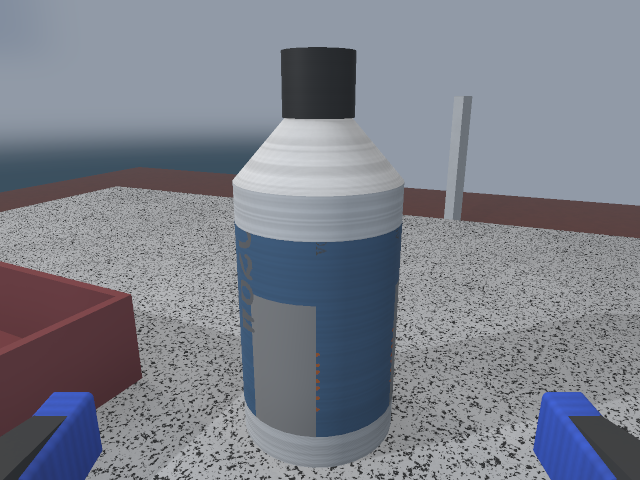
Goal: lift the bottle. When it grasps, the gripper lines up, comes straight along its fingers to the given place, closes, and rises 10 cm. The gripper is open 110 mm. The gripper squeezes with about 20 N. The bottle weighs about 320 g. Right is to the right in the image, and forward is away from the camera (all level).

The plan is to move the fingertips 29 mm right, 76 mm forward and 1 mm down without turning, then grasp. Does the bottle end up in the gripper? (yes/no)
no

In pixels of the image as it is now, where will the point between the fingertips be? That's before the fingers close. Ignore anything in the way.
(389, 300)

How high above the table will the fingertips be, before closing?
63 mm

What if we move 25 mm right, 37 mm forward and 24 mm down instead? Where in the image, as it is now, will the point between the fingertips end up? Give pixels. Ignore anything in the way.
(392, 406)

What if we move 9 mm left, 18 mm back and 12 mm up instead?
(274, 432)

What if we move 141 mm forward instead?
(319, 246)

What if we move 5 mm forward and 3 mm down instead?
(318, 420)
